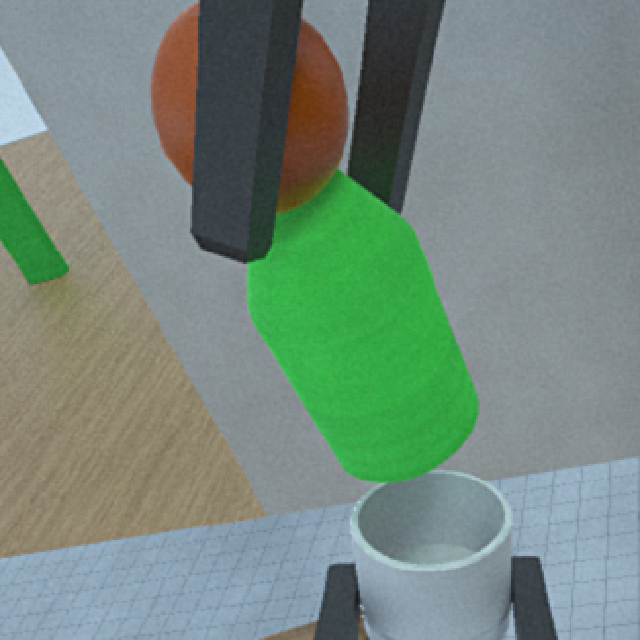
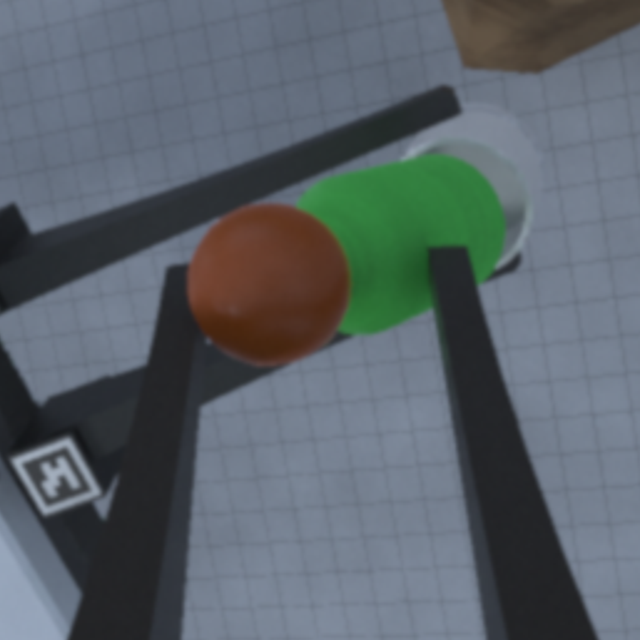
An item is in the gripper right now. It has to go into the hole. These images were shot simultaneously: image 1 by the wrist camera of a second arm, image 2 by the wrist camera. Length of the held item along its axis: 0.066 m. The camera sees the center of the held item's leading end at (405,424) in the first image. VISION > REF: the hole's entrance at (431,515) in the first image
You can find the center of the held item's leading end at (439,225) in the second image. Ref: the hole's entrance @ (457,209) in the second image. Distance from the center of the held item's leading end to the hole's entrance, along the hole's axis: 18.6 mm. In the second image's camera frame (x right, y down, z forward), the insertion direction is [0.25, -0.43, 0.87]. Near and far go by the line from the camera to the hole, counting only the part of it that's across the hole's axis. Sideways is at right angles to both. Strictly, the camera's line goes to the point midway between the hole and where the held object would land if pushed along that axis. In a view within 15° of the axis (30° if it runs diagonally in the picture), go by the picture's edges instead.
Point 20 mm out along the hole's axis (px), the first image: (425,420)
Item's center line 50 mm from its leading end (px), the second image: (286,278)
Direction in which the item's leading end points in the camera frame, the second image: [0.52, -0.23, 0.82]
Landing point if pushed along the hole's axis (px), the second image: (456,191)
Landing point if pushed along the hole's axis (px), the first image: (412,512)
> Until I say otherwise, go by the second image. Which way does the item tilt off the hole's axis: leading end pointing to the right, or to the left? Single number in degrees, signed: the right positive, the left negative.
+19
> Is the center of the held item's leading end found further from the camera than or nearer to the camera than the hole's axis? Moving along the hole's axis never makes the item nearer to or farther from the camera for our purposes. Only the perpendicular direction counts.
Nearer
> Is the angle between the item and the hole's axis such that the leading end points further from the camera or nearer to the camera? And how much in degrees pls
Further, 3°
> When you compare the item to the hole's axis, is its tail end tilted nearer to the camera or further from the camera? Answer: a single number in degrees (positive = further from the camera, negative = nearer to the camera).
-3
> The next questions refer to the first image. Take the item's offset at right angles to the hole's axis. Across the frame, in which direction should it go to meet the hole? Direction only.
right
